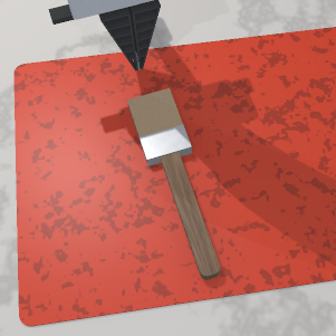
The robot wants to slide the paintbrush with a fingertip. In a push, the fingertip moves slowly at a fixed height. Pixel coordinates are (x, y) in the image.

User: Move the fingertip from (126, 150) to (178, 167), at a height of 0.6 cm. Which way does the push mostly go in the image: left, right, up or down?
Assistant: right

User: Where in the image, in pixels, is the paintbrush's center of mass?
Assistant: (172, 162)

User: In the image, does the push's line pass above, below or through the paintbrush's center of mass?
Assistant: Through it

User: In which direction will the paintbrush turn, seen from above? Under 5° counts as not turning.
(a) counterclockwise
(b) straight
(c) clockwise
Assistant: b
